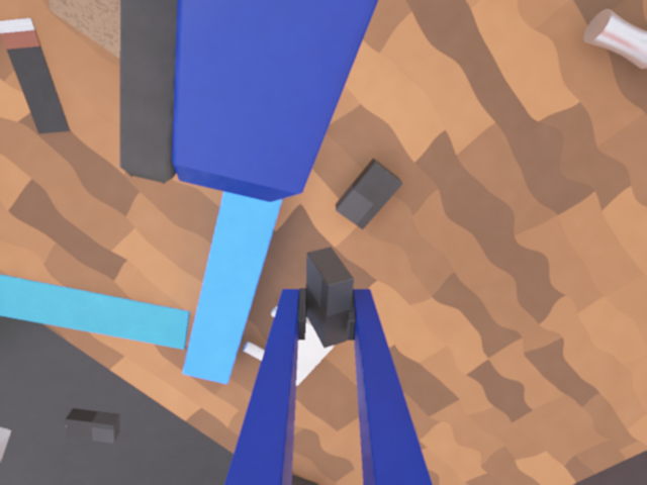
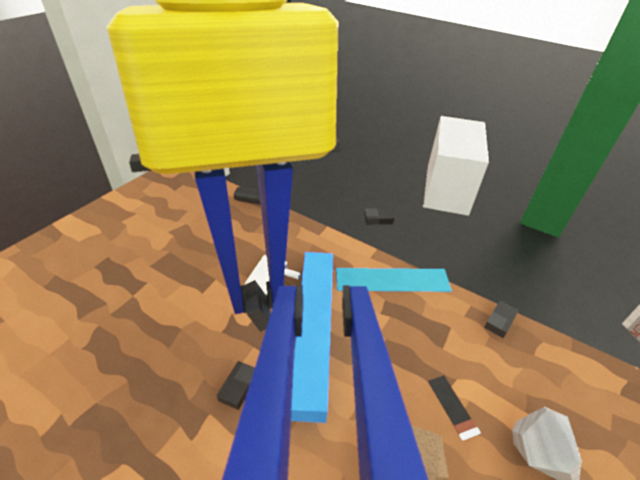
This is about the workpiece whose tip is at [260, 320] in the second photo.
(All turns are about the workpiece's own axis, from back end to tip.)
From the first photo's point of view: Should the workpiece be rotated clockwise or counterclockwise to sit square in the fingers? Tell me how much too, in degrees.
24 degrees clockwise

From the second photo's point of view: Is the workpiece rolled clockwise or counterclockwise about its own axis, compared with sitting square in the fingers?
counterclockwise

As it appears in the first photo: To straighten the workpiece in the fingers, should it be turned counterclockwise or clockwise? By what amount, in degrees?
24 degrees clockwise
